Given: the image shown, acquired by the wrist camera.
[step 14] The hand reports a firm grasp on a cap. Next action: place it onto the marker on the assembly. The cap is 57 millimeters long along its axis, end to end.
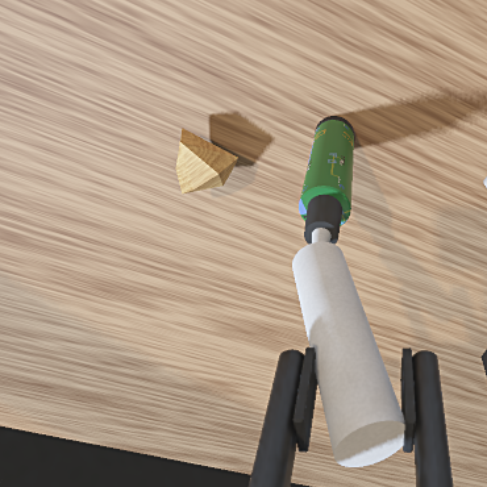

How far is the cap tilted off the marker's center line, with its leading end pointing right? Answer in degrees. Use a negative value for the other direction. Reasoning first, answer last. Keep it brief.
Leading end at (318, 262)
50 mm back along its center line: (362, 411)
If it were straight, that would be at (298, 416)
The difference has a component of 63.7 px right
At about 4.87 px/mm, that's 63.7 / 4.87 = 13.1 mm
Its tail end leans asin(13.1 / 50) = 15° that way, so its leading end points left
Answer: -15
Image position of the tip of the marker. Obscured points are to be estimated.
(318, 256)
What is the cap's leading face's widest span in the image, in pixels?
53 px
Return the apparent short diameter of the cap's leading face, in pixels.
39 px
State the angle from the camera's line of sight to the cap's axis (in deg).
41°
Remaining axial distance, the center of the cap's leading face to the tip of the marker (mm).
3.2 mm
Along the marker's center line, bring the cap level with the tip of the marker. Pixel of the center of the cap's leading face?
(319, 255)
